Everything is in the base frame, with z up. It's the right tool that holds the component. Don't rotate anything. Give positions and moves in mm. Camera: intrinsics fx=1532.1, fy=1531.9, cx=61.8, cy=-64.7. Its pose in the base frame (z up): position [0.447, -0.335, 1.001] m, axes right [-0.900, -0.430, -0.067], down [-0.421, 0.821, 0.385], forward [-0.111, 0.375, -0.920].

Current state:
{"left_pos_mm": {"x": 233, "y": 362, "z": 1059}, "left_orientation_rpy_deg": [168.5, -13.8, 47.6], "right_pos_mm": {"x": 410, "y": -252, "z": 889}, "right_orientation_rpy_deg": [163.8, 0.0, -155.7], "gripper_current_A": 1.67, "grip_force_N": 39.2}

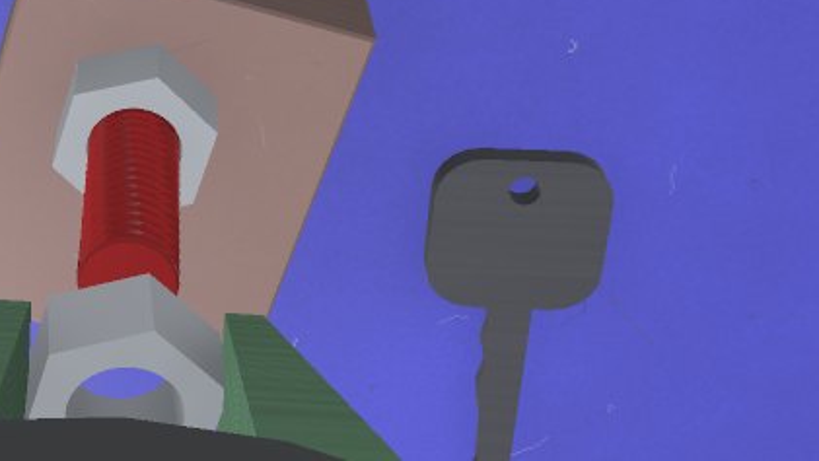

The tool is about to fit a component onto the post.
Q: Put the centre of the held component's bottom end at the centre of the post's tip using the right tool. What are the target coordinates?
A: {"x": 411, "y": -256, "z": 884}
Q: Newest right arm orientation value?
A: [163.8, 0.0, -155.7]
